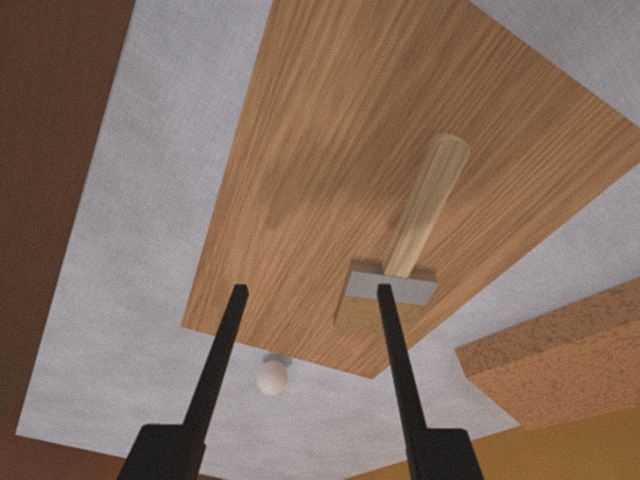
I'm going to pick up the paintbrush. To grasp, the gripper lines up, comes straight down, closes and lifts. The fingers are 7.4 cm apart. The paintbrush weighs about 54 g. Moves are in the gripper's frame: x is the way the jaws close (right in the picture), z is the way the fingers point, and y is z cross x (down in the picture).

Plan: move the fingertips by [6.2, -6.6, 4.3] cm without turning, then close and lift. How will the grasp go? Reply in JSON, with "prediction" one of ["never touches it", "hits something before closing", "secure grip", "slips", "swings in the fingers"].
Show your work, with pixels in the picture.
Open fingertips: [355, 147] and [490, 144]
Their height above the table: 0.5 cm
Way in: clear.
The fingers overlap it by 0.7 cm from their tips.
Width at the pads: 1.7 cm
Once gripped, the pads press on it head-on.
Weight: about 54 g
Center of mass: [391, 278], 10.2 cm horizontally from the middle of where it's gripped
The pads can hold that.
Answer: {"prediction": "secure grip"}
